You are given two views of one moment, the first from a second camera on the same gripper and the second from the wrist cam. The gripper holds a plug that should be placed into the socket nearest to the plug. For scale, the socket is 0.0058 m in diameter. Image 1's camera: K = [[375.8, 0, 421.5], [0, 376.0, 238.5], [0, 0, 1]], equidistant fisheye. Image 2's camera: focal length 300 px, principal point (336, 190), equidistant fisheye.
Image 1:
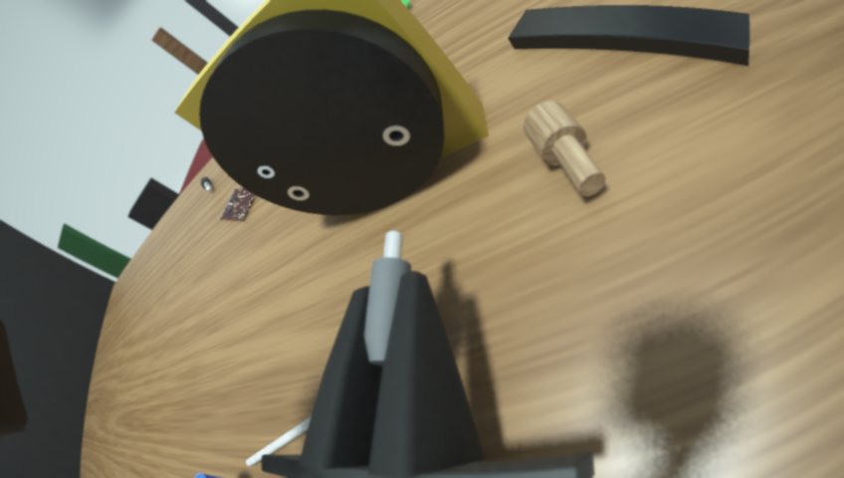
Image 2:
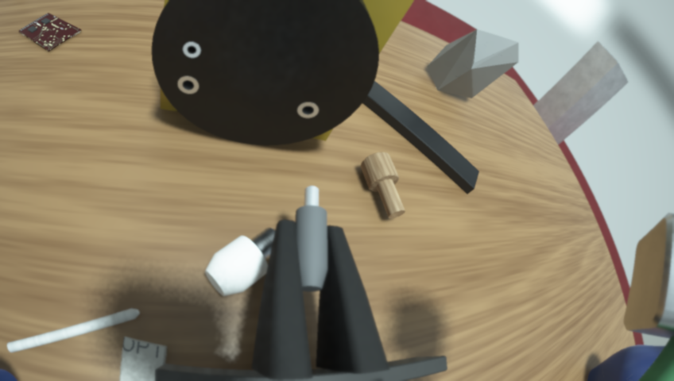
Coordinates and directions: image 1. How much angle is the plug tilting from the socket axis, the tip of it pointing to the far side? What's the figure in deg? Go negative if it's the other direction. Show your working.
Tip at (394, 233)
30 mm back along its center line: (386, 328)
If it were straight, that would be at (392, 328)
The difference has a component of 1.1 px to the far side
At about 1.14 px/mm, that's 1.1 / 1.14 = 1.0 mm
Its back end leans asin(1.0 / 30) = 2° that way, so its tip points to the near side
Answer: -2
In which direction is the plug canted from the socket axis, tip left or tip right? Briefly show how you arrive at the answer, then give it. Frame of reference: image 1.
Tip at (394, 233)
30 mm back along its center line: (386, 328)
If it were straight, that would be at (392, 328)
The difference has a component of 5.8 px left
At about 3.7 px/mm, that's 5.8 / 3.7 = 1.6 mm
Its back end leans asin(1.6 / 30) = 3° that way, so its tip points right
Answer: right
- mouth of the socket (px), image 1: (396, 135)
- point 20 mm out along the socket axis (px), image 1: (394, 175)
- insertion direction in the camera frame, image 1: [-0.01, -0.85, 0.53]
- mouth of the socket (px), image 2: (308, 110)
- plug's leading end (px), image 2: (311, 188)
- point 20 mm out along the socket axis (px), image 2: (308, 141)
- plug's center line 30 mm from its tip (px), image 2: (310, 261)
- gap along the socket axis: 44.1 mm
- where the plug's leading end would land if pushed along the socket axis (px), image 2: (309, 110)
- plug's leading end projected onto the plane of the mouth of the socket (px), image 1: (398, 135)
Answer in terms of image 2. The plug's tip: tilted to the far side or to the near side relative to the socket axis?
far side
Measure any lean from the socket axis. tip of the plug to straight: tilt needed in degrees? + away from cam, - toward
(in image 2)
-2°
